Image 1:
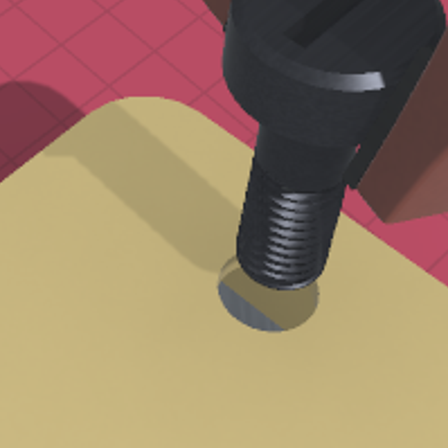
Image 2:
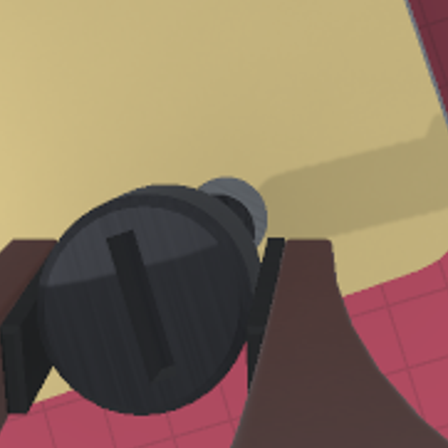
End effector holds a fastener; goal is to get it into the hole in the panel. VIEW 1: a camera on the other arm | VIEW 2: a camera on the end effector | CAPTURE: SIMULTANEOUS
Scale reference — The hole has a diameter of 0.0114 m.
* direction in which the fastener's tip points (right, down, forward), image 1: [0.05, 0.66, 0.75]
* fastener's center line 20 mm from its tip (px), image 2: (186, 262)
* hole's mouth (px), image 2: (225, 219)
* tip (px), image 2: (217, 232)
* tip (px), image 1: (279, 255)
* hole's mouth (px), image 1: (268, 288)
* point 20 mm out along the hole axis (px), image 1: (292, 181)
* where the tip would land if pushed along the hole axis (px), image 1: (272, 286)
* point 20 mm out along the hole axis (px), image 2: (197, 245)
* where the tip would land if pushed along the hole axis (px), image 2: (225, 224)
